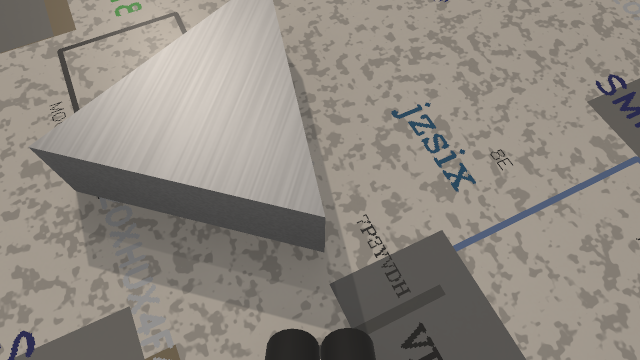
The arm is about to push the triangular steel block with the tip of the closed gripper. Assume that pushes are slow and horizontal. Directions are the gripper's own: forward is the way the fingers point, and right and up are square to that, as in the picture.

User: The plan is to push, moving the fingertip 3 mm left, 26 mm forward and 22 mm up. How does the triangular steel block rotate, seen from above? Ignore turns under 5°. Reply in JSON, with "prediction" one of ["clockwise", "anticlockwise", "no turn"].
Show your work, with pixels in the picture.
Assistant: The push goes from (320, 348) to (304, 200).
In the picture, it goes mostly up.
The center of mass is at (218, 125). Projected to the push's height, it's at (220, 132).
The push's line passes right of the center of mass.
Pushing up, right of the center of mass, turns it counterclockwise.
Answer: {"prediction": "anticlockwise"}
